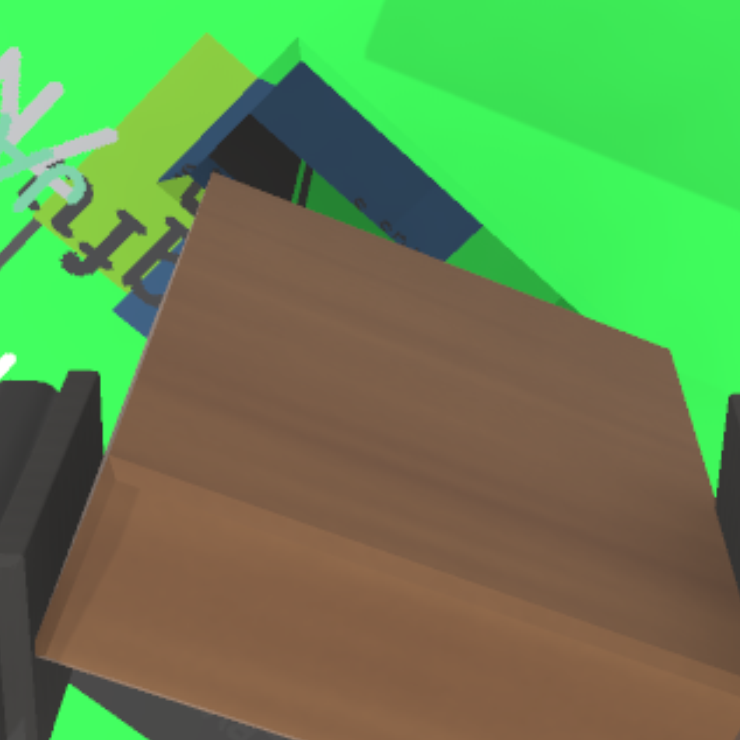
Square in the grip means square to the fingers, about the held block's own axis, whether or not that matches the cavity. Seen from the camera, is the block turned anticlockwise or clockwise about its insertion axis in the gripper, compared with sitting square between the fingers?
Clockwise
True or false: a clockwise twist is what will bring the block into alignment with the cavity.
True
